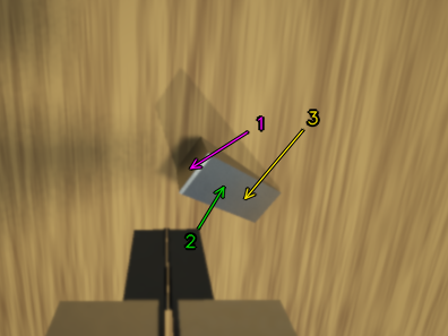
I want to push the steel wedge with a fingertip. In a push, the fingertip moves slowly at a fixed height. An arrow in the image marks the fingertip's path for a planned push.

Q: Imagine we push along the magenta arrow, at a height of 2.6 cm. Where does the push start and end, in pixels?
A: From (247, 132) to (191, 168)

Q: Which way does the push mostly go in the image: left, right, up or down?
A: left

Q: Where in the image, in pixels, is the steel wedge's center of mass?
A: (220, 179)

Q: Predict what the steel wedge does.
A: It slides, and turns counterclockwise by about 35° (seen from above).
